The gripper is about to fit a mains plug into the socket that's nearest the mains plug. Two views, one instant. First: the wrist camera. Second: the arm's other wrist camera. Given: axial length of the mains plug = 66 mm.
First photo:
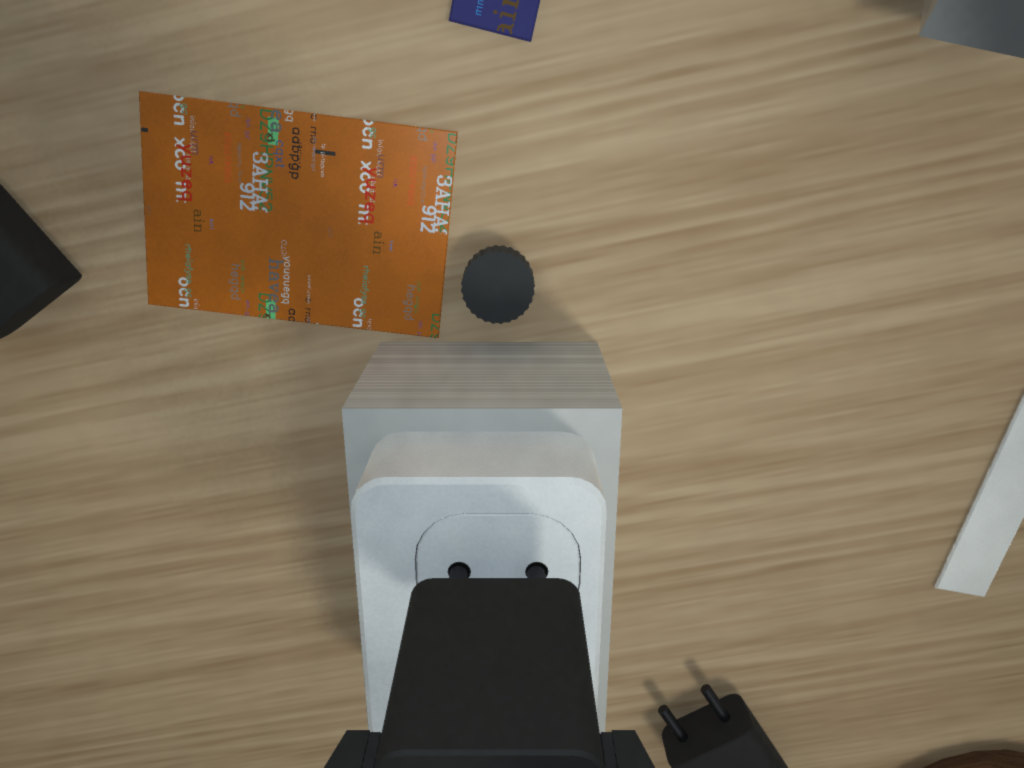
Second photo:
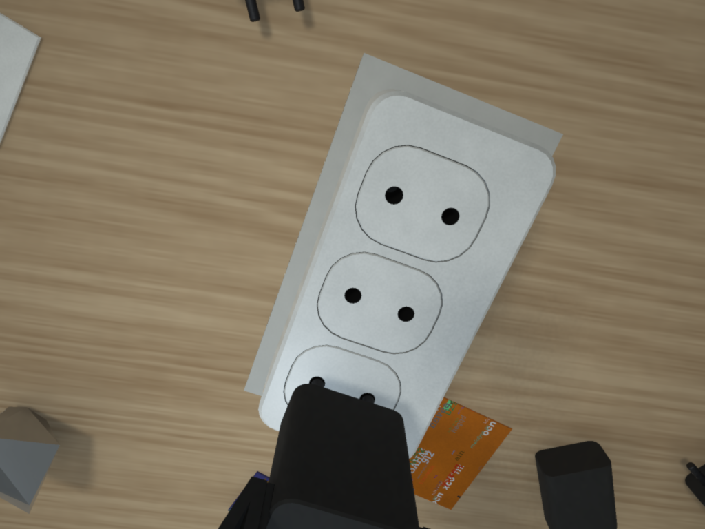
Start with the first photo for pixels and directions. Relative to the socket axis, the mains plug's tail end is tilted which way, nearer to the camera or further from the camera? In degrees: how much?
0°
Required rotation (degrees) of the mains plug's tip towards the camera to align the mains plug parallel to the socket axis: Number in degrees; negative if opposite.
0
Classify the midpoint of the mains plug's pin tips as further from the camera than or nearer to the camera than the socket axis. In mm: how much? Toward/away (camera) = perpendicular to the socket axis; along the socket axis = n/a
Further, 0.1 mm
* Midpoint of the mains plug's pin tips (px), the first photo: [497, 572]
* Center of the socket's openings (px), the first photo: [498, 571]
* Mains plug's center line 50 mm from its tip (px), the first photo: [492, 730]
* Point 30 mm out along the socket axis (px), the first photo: [495, 655]
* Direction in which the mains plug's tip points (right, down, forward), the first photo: [0.00, -0.34, 0.94]
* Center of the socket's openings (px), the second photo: [342, 391]
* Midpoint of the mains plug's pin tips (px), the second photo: [342, 391]
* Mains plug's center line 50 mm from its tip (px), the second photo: [339, 500]
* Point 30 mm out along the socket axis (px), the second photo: [340, 448]
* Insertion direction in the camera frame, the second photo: [0.00, -0.34, 0.94]
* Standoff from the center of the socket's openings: 0.2 mm
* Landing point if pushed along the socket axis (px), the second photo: [342, 391]
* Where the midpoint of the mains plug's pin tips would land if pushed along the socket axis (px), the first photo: [497, 572]
